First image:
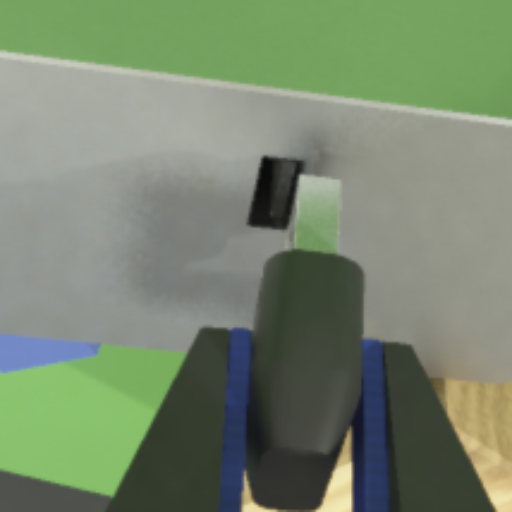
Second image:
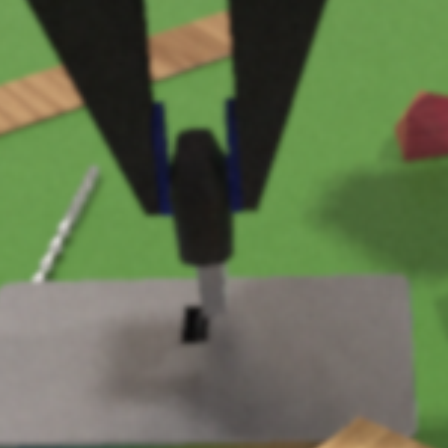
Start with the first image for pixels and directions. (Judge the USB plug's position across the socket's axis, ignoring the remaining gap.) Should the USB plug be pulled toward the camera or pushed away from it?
pushed
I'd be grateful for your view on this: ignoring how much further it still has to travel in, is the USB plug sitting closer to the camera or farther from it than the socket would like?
closer
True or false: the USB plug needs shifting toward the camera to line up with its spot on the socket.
False
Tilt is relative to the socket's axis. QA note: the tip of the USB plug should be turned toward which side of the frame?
Left
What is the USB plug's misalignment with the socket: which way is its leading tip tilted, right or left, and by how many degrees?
Right, 3.2 degrees
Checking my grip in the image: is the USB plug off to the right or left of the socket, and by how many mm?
Right, 4.2 mm
